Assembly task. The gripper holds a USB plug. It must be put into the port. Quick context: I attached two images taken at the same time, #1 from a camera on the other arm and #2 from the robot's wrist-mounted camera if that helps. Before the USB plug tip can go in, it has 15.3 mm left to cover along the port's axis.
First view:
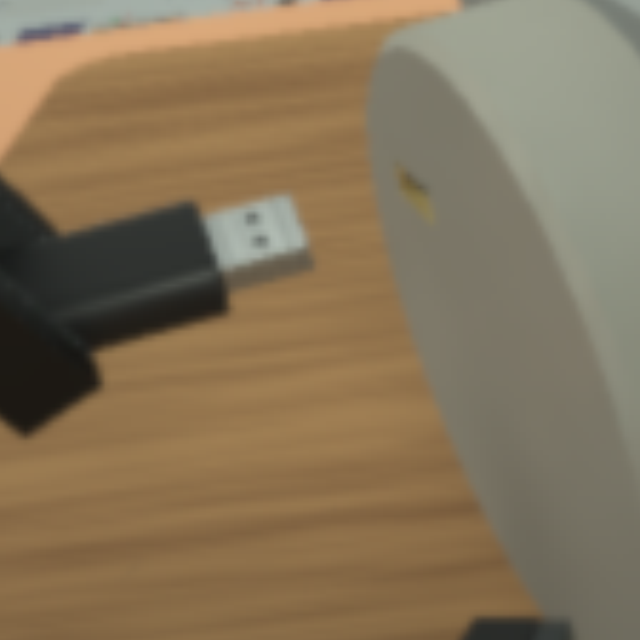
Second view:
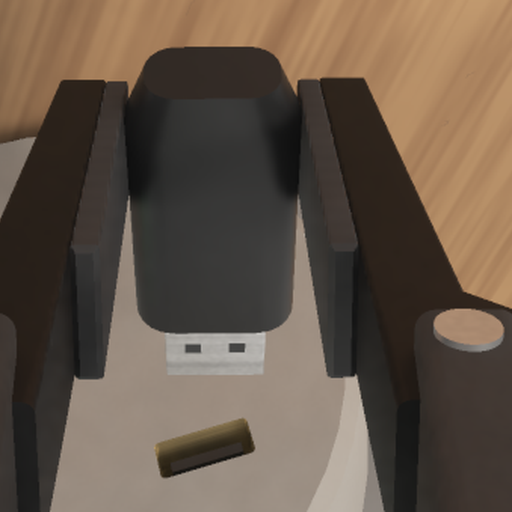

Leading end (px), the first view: (301, 231)
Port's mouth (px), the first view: (414, 192)
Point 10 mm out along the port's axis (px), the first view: (344, 215)
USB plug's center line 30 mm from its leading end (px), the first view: (77, 293)
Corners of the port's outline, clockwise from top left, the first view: (394, 160), (426, 190), (434, 225), (402, 194)
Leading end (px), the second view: (215, 360)
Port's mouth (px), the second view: (204, 447)
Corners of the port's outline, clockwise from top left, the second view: (153, 444), (245, 416), (256, 451), (161, 479)
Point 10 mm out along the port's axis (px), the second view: (193, 406)
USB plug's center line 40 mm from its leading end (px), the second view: (213, 134)
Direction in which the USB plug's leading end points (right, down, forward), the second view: [0.01, 0.78, 0.62]
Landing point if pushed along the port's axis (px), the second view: (230, 425)
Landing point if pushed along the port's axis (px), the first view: (407, 195)
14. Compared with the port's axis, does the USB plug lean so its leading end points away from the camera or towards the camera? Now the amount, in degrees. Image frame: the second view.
0°
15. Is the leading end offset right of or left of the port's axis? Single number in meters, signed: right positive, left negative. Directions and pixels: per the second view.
0.0040
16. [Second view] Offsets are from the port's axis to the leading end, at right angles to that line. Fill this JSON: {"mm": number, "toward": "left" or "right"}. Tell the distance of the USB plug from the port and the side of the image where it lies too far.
{"mm": 4.0, "toward": "right"}
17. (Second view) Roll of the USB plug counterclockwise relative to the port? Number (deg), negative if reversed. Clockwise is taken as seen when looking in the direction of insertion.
-13
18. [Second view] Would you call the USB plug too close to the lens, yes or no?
No
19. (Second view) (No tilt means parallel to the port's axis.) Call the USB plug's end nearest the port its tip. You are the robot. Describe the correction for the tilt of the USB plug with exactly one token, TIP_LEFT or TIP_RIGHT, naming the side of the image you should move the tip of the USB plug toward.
TIP_RIGHT
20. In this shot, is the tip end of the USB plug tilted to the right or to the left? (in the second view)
It's tilted to the left.
